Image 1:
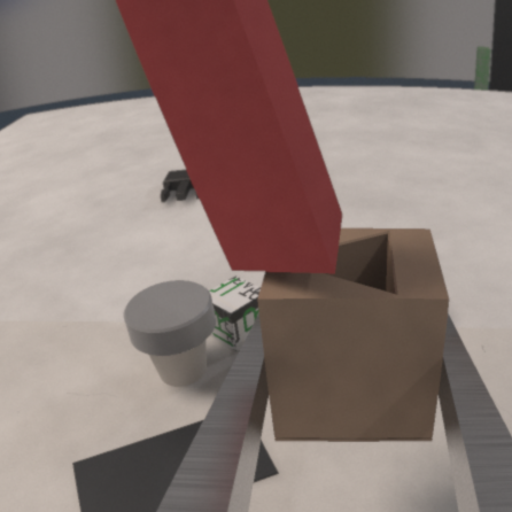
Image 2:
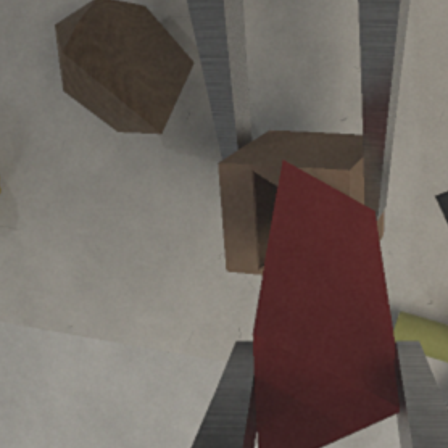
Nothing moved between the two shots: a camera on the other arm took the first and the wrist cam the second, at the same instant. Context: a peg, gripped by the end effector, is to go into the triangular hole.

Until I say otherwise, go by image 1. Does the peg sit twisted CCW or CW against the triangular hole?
It sits twisted 2° CW.

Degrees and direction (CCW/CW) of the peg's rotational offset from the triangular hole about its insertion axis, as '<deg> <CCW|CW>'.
2 CW

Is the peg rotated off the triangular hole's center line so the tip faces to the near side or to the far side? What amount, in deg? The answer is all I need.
Near side, 2°

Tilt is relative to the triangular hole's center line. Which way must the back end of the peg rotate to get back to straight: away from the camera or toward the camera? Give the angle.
Toward the camera, 2°

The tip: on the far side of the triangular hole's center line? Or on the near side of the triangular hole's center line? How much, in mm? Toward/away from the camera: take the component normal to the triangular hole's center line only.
Near side, 6.2 mm

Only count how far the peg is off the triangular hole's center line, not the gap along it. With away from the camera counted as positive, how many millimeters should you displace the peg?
6.2 mm

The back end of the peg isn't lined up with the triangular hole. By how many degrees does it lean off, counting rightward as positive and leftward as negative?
-17°

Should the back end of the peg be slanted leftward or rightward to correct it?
It should be slanted rightward.
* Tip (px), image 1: (302, 251)
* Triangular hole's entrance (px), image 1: (353, 259)
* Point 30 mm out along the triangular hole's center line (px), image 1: (353, 130)
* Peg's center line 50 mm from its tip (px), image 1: (214, 25)
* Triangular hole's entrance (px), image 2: (284, 223)
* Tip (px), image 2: (314, 210)
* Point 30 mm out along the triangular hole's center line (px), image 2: (243, 263)
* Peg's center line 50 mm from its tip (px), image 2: (310, 290)
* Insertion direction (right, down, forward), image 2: [0.29, -0.50, 0.81]
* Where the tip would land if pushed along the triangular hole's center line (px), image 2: (320, 203)
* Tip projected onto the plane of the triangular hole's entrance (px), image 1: (303, 273)
